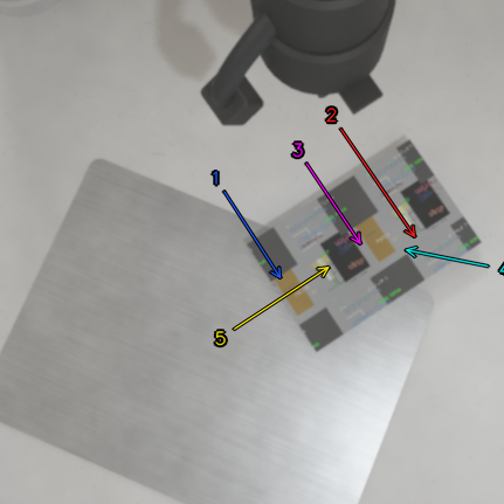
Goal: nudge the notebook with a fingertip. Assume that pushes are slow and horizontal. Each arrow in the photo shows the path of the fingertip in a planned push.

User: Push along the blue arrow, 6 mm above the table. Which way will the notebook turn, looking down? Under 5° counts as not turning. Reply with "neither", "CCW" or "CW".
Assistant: CCW
